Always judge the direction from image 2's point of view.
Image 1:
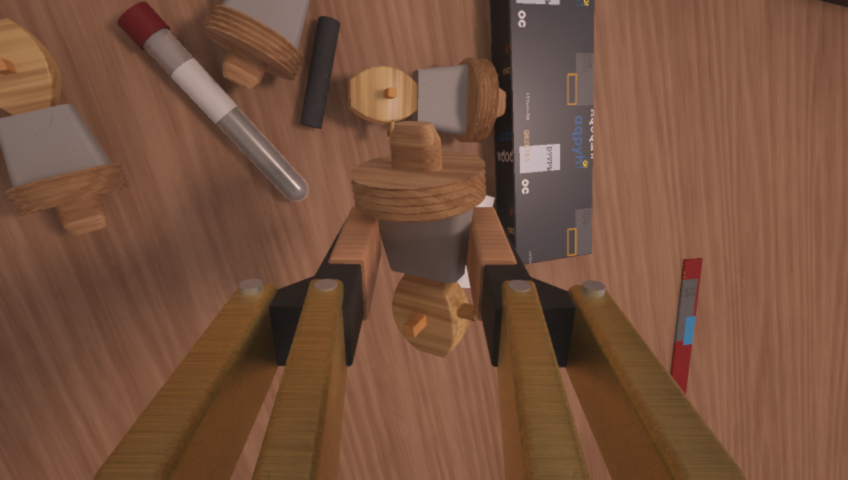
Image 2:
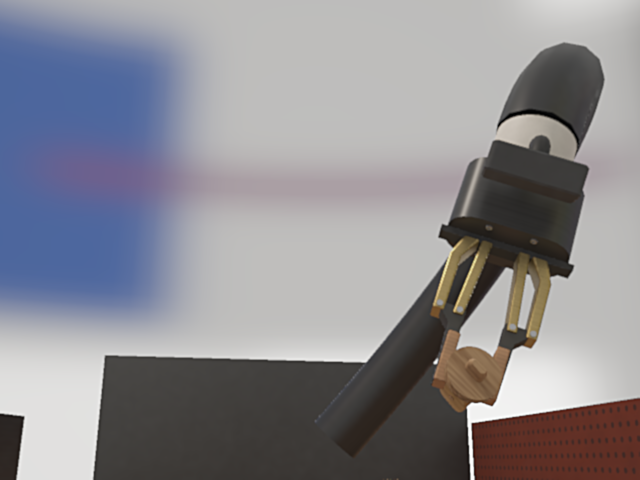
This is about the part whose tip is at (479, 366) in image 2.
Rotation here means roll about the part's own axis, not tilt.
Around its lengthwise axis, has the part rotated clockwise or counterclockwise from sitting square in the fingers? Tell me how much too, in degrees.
Clockwise, 31.0°
